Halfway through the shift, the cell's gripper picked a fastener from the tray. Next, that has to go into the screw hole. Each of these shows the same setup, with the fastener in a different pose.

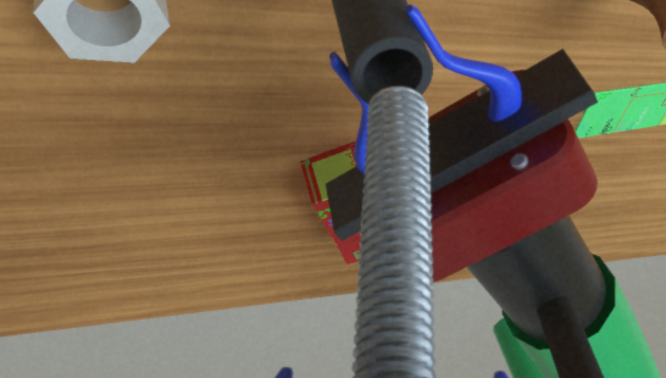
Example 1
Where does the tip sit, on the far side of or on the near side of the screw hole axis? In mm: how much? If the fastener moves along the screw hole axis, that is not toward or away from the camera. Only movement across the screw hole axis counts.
4.4 mm to the far side

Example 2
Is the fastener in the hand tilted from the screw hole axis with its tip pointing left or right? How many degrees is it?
13° right

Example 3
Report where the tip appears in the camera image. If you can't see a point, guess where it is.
x=398, y=107

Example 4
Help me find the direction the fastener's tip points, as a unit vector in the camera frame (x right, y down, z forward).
[0.02, -0.76, 0.65]

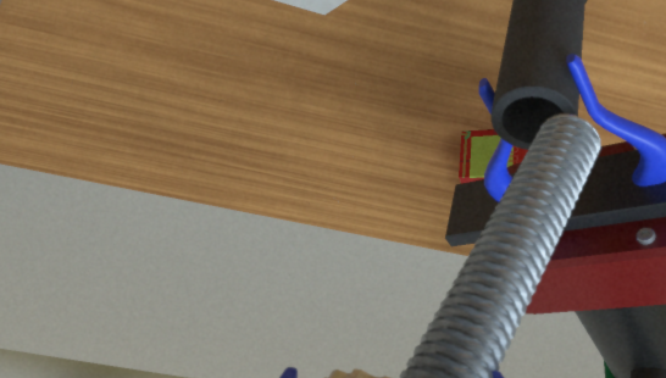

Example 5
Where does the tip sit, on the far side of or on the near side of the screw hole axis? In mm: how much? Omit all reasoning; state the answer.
1.7 mm to the far side

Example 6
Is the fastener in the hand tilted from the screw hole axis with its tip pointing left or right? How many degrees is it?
15° right

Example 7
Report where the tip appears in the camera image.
x=570, y=137

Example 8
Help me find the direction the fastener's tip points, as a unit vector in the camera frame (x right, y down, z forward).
[0.47, -0.65, 0.59]

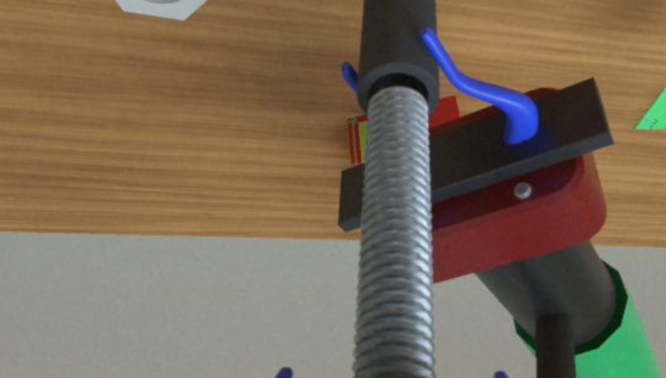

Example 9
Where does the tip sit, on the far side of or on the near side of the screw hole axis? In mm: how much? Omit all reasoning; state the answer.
0.0 mm

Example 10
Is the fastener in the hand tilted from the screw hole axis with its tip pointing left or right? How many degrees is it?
0°

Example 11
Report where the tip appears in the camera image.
x=398, y=107

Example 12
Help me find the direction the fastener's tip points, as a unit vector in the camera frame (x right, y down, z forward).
[0.02, -0.76, 0.65]

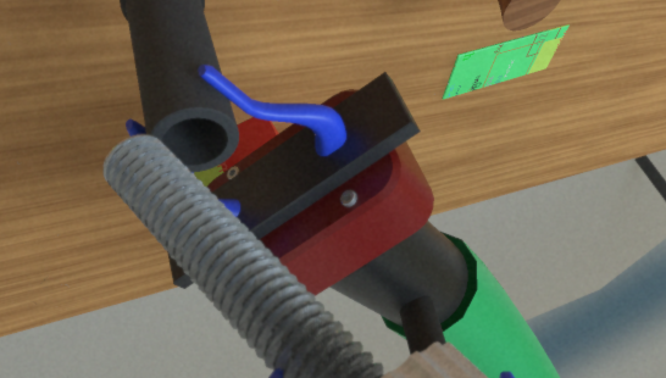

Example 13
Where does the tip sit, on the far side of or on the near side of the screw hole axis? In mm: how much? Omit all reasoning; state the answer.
0.7 mm to the near side

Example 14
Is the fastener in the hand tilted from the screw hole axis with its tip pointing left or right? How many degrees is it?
23° left

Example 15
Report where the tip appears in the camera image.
x=133, y=160

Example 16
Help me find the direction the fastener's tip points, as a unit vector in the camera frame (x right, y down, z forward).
[-0.69, -0.56, 0.46]

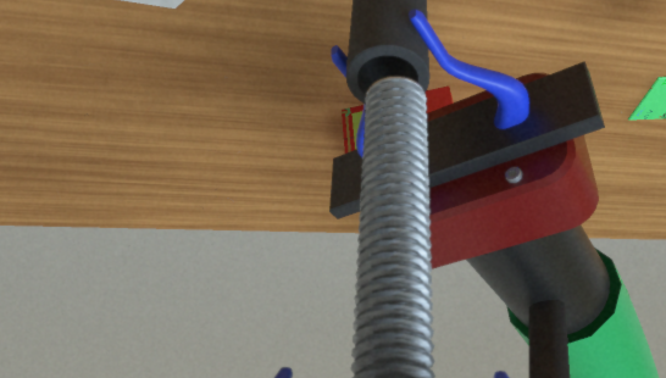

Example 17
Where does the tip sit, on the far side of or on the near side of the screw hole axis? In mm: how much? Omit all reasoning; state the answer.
0.3 mm to the near side

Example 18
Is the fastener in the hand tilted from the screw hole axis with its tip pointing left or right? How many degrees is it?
0°

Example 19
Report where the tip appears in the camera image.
x=395, y=97

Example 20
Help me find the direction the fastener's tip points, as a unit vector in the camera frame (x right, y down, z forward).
[0.01, -0.79, 0.61]

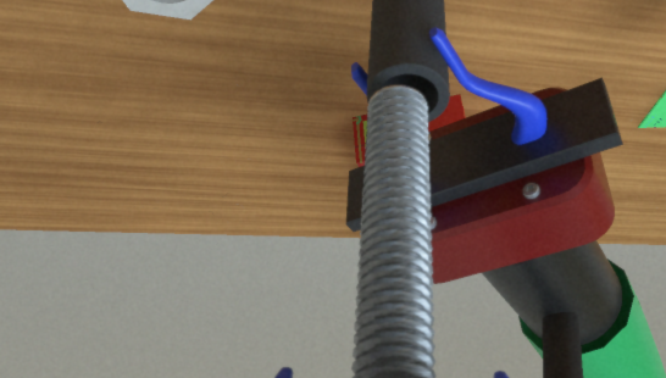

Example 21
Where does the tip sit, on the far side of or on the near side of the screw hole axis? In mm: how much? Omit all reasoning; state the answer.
0.7 mm to the near side

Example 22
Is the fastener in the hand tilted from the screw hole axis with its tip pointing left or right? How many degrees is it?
0°

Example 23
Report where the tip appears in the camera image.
x=397, y=106

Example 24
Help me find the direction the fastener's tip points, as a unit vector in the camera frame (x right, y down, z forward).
[0.02, -0.76, 0.65]

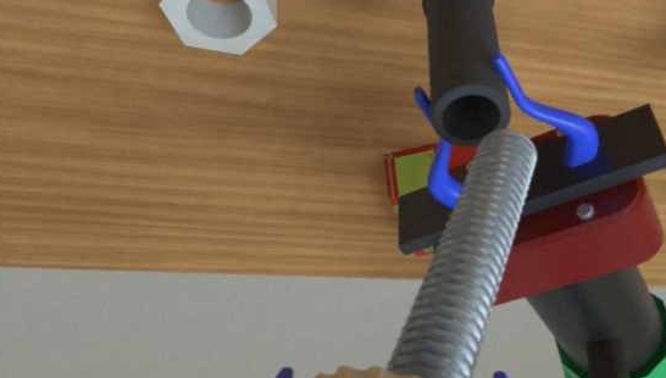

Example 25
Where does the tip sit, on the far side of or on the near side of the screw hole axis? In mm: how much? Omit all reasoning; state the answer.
5.0 mm to the far side

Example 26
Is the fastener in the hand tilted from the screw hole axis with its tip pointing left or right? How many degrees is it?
17° right

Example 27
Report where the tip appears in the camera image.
x=508, y=152

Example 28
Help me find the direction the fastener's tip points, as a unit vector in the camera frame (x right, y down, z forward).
[0.33, -0.60, 0.73]

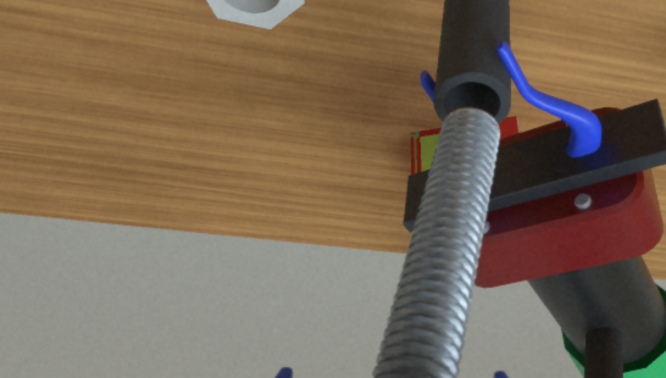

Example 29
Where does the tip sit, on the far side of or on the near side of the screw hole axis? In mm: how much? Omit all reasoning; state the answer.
3.9 mm to the near side

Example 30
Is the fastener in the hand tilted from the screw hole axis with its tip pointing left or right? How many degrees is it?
6° right

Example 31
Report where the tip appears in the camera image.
x=471, y=130

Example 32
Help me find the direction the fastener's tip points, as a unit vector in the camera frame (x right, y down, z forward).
[0.23, -0.68, 0.70]
